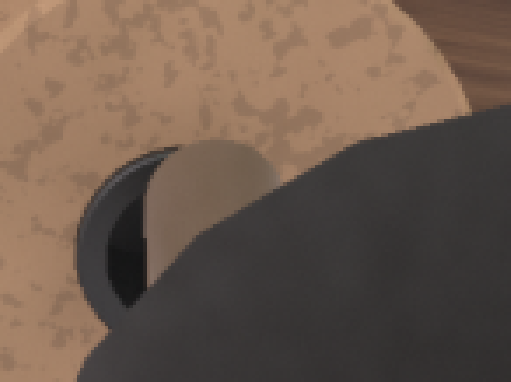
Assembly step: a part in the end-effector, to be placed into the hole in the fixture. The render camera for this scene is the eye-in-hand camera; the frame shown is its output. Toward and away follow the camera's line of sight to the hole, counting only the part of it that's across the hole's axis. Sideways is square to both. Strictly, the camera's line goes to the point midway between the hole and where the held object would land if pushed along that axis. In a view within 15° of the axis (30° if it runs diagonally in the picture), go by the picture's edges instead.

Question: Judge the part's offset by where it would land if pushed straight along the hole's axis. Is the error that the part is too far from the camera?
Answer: No

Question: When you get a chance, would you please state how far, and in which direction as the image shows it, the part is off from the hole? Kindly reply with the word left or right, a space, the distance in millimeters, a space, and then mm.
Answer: right 6 mm

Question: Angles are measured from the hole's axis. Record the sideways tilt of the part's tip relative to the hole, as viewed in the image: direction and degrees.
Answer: Right, 9°
